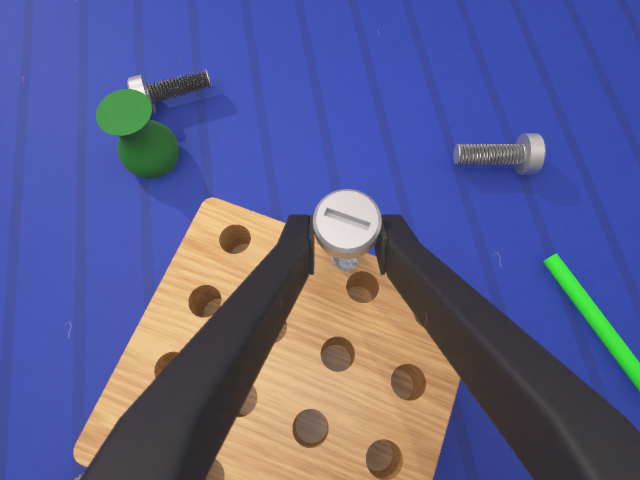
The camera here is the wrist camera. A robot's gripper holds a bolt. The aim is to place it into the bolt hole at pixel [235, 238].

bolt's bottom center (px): [345, 257]
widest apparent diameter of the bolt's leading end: 27 px
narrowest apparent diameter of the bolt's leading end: 26 px
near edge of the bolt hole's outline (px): [237, 253]
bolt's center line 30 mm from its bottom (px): [346, 228]
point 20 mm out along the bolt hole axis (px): [224, 217]
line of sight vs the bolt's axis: 16°
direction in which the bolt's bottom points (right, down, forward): [0.04, 0.31, 0.95]

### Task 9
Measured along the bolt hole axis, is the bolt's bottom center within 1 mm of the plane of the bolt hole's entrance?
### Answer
yes
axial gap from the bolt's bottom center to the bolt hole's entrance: 0.4 mm
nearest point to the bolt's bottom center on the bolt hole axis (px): [234, 238]
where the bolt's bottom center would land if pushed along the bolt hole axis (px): [345, 257]

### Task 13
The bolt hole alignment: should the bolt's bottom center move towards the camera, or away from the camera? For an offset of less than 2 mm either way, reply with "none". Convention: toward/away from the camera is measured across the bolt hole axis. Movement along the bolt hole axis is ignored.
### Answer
away

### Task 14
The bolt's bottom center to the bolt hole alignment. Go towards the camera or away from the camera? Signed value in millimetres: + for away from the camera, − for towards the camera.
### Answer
14.7

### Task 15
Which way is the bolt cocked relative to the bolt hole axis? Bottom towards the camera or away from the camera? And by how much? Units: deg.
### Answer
away, 1°
